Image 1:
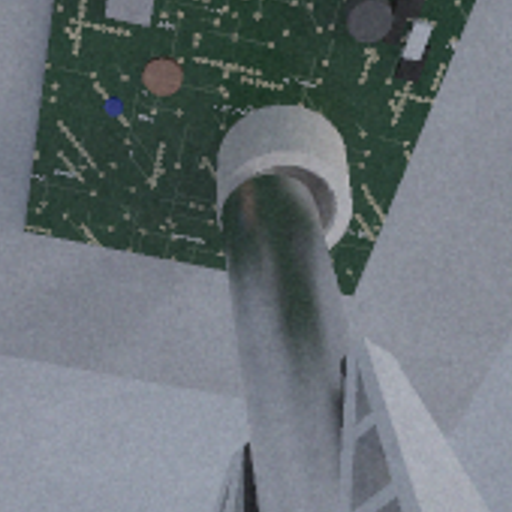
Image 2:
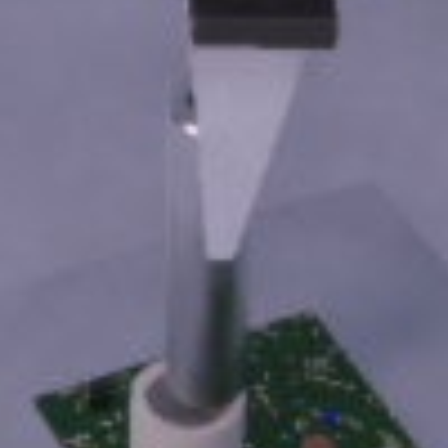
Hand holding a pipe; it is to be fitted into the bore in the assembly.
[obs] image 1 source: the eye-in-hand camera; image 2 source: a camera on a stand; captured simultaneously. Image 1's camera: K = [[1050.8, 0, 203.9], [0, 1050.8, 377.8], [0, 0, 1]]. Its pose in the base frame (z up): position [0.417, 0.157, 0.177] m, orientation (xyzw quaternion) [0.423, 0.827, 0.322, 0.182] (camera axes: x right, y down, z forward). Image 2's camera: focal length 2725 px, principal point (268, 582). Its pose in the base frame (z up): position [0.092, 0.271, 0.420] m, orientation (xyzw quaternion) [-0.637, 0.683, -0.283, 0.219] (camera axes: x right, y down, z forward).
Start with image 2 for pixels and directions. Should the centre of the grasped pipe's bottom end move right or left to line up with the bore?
left
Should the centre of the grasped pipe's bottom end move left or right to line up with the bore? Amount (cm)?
0.34 cm left
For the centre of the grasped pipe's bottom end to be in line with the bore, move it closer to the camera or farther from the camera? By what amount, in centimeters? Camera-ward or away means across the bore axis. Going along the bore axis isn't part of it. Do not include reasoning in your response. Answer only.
0.04 cm closer
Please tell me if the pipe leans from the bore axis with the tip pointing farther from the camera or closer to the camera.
farther
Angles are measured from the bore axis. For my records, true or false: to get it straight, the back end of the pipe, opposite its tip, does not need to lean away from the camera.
False
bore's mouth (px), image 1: (283, 210)
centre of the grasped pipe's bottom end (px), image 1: (268, 217)
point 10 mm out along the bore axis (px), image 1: (285, 244)
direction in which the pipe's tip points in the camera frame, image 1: [-0.06, -0.64, 0.76]
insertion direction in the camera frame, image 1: [0.03, -0.69, 0.73]
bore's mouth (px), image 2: (188, 395)
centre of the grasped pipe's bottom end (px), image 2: (206, 378)
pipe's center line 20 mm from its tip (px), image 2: (207, 313)
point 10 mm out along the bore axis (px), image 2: (190, 360)
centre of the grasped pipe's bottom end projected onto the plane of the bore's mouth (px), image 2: (205, 395)
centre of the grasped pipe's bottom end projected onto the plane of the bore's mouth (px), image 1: (268, 201)
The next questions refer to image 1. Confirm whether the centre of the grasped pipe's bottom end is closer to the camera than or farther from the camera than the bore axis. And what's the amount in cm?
0.22 cm closer
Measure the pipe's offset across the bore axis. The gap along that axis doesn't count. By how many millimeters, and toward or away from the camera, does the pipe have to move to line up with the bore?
2.2 mm away from the camera.
